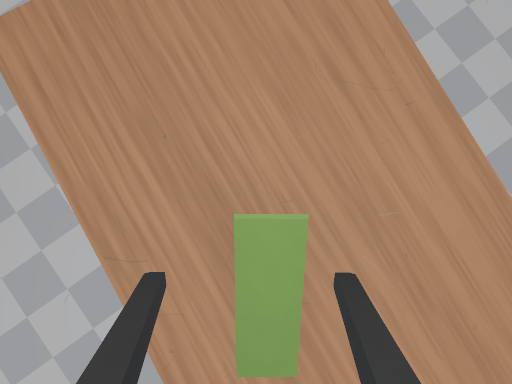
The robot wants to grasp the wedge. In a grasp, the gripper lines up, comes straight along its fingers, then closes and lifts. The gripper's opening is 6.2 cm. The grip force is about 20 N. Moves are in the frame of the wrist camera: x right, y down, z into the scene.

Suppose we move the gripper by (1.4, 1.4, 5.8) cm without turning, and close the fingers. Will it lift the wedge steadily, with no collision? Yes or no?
Yes
